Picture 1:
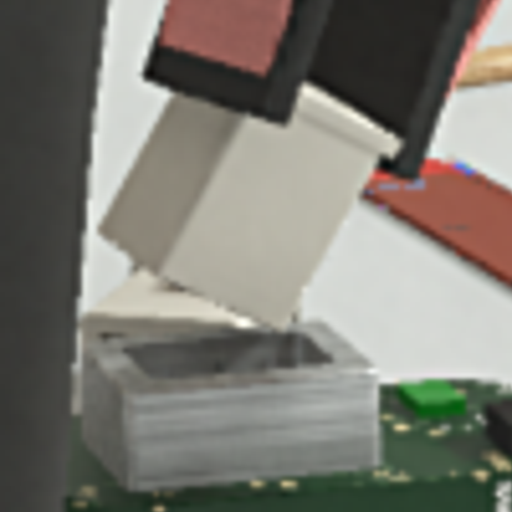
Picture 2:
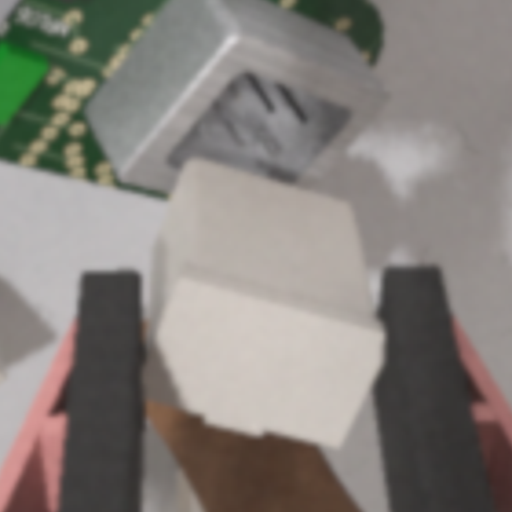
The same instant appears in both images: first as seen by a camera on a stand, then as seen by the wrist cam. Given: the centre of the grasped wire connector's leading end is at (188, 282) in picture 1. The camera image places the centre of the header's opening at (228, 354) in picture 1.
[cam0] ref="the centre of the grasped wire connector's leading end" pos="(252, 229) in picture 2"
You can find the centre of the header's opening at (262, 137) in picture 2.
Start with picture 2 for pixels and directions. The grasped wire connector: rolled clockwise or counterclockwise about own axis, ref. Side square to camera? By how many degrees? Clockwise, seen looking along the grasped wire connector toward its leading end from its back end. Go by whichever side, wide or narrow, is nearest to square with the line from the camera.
24° clockwise
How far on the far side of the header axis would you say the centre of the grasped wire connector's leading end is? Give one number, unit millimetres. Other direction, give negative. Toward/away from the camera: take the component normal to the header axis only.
6.0
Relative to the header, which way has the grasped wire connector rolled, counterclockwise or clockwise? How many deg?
17° counterclockwise
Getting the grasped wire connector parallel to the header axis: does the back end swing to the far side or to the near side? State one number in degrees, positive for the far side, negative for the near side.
28
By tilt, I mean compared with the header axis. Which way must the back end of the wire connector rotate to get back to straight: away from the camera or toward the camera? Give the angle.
Away from the camera, 28°
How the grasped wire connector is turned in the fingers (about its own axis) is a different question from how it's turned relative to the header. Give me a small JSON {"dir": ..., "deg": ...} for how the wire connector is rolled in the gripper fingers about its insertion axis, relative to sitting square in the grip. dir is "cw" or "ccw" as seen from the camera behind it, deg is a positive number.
{"dir": "cw", "deg": 19}
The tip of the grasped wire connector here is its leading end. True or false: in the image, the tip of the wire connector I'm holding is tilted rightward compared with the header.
True
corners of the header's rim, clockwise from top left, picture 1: (118, 346), (301, 329), (339, 363), (151, 381)
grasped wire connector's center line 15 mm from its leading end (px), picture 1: (252, 168)
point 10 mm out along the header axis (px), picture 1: (226, 268)
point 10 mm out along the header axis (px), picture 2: (301, 196)
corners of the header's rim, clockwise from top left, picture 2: (240, 68), (358, 112), (282, 196), (159, 164)
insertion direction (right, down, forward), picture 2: [-0.45, -0.66, 0.60]
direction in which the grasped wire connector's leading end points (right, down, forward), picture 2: [-0.07, -0.44, 0.90]
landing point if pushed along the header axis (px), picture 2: (229, 191)
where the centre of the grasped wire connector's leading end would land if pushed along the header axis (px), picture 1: (189, 337)
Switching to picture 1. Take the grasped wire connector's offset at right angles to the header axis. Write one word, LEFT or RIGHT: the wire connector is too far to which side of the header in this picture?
LEFT
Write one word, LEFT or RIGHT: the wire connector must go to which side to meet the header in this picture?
RIGHT
